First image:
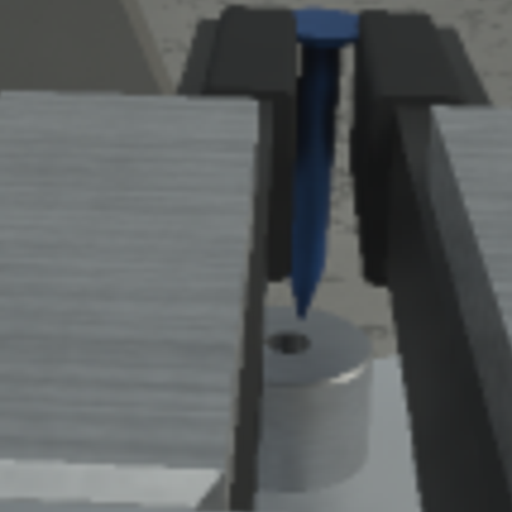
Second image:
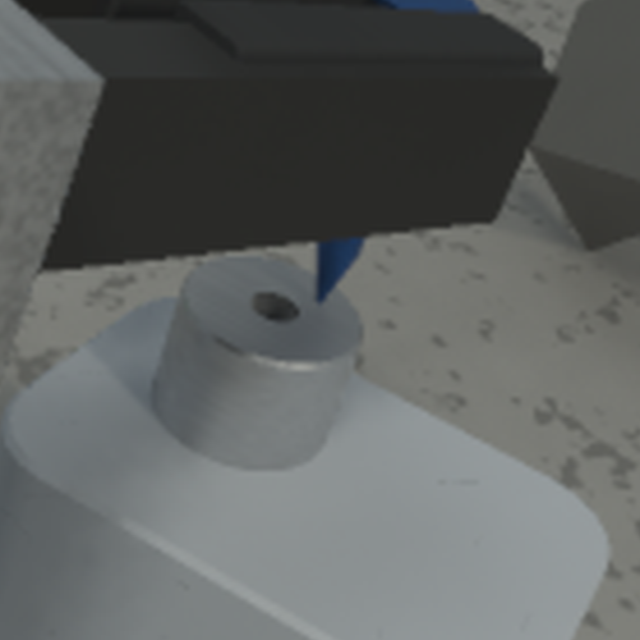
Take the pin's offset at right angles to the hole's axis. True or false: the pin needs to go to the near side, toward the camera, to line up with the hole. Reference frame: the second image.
True
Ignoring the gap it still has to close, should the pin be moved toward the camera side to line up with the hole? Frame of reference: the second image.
Yes
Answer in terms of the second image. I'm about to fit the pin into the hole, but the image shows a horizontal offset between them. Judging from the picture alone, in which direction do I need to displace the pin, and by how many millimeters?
Left, 4 mm.
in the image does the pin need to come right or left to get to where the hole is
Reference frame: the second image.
left
